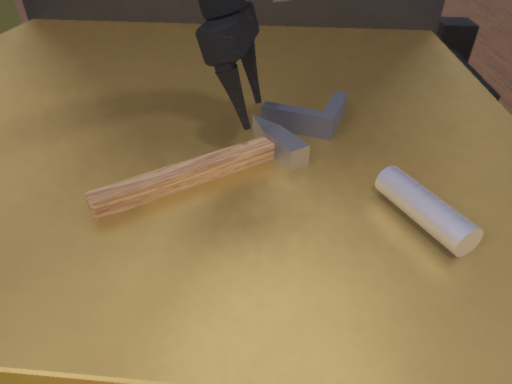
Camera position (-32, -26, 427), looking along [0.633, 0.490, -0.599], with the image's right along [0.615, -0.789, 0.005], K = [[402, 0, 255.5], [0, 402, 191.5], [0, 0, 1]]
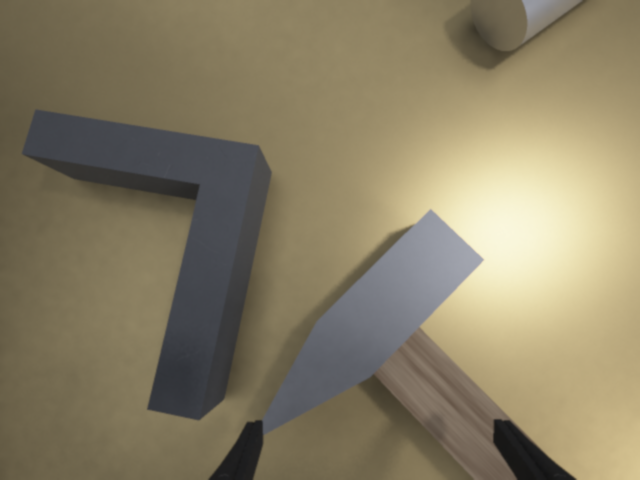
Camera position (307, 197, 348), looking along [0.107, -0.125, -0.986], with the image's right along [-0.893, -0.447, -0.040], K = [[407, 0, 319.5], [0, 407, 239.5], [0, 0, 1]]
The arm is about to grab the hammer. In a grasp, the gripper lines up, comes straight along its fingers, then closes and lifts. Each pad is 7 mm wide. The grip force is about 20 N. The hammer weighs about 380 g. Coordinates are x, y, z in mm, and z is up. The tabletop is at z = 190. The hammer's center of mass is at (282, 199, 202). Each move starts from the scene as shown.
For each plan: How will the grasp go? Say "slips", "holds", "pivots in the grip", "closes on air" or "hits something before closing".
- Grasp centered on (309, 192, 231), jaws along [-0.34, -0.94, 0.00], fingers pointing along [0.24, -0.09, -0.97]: closes on air
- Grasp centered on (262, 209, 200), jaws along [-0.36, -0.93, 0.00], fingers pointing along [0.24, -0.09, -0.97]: holds
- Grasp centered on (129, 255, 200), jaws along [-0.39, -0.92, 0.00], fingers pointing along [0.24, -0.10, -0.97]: pivots in the grip
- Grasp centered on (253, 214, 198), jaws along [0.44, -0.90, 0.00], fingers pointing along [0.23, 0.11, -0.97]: pivots in the grip
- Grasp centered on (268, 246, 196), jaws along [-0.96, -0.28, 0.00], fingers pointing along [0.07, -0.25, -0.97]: closes on air
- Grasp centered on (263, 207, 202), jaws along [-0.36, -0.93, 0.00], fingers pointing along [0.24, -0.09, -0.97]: holds
